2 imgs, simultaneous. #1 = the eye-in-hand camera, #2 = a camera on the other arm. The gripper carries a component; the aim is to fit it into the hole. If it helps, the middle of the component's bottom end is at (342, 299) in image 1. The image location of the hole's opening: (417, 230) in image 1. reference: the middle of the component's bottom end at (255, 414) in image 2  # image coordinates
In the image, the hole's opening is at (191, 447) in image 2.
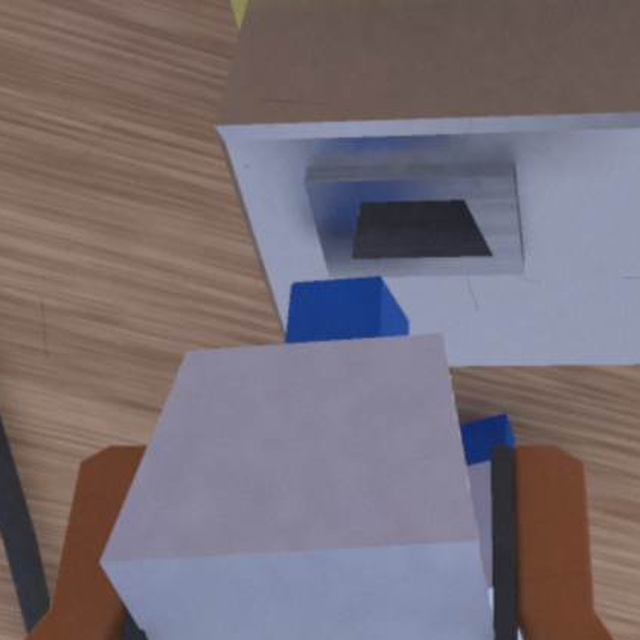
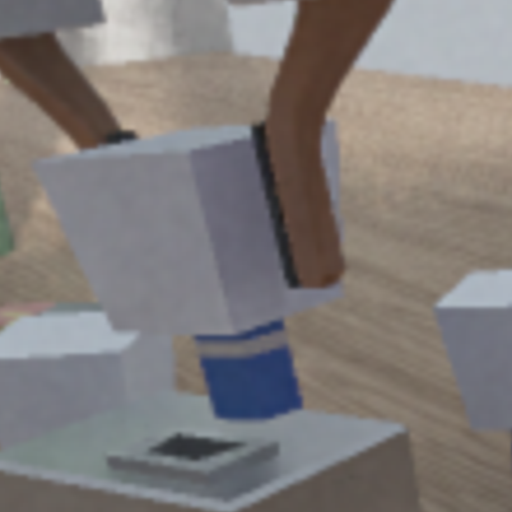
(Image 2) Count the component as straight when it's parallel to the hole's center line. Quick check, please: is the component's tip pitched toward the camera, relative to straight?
Yes

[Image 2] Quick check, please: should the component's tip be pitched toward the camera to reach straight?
No

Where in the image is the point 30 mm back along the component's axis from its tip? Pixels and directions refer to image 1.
(325, 541)

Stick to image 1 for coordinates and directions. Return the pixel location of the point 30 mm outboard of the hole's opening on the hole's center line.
(386, 467)

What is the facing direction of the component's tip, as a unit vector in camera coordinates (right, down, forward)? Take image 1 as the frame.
[0.00, -0.78, 0.62]

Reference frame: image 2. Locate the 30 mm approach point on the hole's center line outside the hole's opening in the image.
(147, 246)

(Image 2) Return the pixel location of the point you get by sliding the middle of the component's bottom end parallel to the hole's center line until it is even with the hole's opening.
(260, 441)

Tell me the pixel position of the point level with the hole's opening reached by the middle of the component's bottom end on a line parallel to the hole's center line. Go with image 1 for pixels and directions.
(347, 269)
